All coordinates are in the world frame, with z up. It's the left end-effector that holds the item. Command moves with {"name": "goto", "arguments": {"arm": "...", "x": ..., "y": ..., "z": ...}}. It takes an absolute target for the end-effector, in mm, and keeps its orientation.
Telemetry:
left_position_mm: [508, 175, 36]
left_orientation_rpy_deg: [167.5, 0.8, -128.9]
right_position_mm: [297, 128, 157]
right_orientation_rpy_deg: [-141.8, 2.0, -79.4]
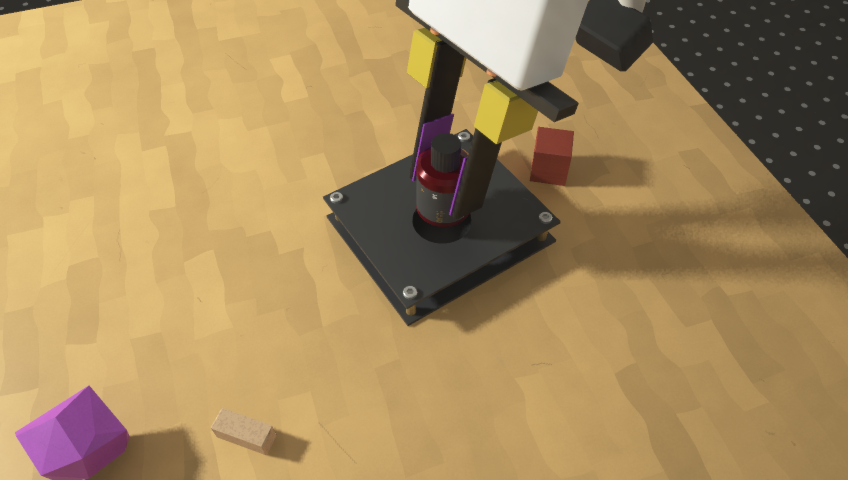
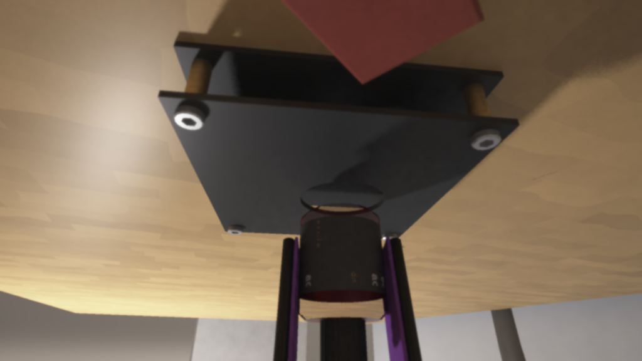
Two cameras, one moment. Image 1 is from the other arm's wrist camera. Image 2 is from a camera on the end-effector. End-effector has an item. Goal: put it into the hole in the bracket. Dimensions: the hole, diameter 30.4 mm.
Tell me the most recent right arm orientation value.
[-141.8, 2.0, -79.4]
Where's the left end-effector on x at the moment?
508 mm
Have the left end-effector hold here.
{"name": "goto", "arguments": {"arm": "left", "x": 508, "y": 175, "z": 36}}
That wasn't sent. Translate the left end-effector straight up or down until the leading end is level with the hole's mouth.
{"name": "goto", "arguments": {"arm": "left", "x": 508, "y": 175, "z": 29}}
